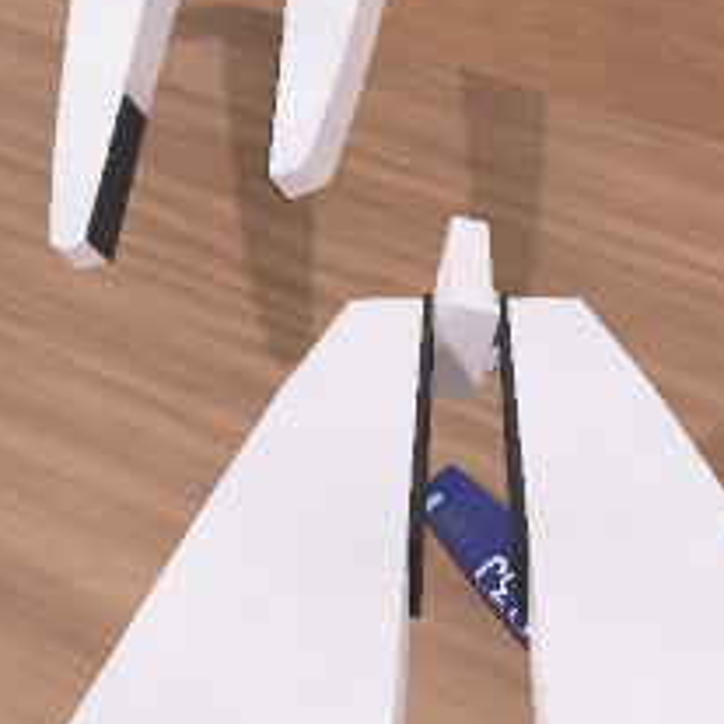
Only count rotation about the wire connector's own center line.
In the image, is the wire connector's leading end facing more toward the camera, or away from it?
Away
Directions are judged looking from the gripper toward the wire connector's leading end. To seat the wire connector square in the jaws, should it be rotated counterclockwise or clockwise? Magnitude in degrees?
14 degrees counterclockwise
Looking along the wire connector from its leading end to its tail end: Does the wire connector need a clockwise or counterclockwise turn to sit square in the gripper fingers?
Clockwise
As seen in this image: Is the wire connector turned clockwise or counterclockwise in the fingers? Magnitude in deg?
14 degrees clockwise
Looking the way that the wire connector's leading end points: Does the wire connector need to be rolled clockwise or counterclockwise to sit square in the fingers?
Counterclockwise
